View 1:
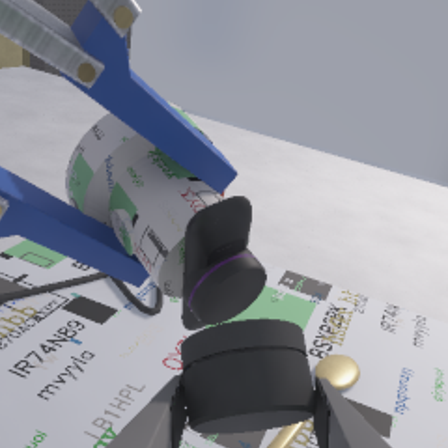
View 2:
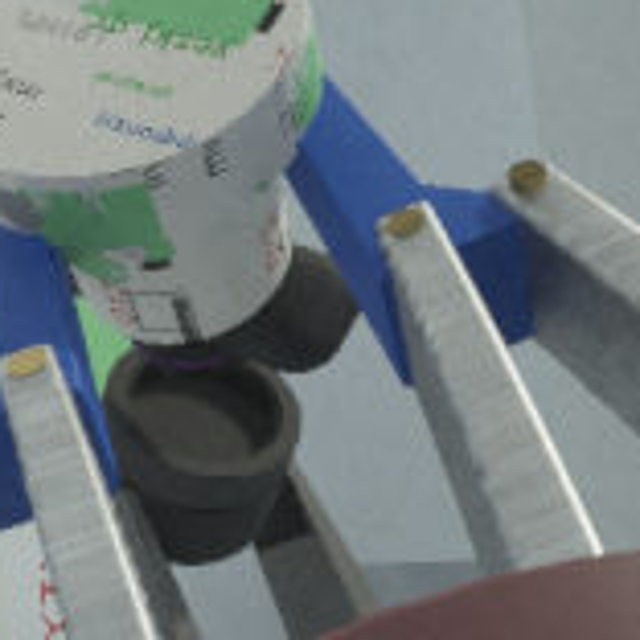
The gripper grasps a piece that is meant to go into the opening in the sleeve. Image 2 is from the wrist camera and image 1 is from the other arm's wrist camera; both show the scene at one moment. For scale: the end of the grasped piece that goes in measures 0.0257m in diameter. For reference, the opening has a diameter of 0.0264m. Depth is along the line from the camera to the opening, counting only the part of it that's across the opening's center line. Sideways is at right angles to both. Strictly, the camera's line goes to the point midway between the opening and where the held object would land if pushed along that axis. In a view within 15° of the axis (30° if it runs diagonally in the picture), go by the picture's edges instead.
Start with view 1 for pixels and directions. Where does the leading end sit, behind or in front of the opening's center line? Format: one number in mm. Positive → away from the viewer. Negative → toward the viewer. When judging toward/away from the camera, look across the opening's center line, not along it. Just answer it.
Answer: 5.4
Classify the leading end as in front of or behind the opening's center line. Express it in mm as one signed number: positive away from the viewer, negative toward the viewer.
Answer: 5.4
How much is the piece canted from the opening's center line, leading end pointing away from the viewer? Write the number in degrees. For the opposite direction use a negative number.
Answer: -8
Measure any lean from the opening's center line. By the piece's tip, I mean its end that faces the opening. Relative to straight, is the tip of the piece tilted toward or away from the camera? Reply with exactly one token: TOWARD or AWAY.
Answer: TOWARD
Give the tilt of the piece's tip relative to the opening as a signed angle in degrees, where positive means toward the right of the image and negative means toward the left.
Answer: +26°
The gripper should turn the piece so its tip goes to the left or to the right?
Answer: So the tip goes to the left.
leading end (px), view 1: (233, 297)
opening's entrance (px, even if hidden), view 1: (241, 340)
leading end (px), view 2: (203, 316)
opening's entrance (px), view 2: (205, 402)
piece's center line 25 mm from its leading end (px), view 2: (173, 220)
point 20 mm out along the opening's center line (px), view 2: (234, 314)
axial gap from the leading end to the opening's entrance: 15.7 mm
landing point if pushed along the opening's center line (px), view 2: (182, 384)
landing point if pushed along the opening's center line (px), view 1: (240, 346)
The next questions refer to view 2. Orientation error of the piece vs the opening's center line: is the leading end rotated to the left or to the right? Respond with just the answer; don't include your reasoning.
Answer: right
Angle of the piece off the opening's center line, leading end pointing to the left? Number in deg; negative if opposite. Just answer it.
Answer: -20
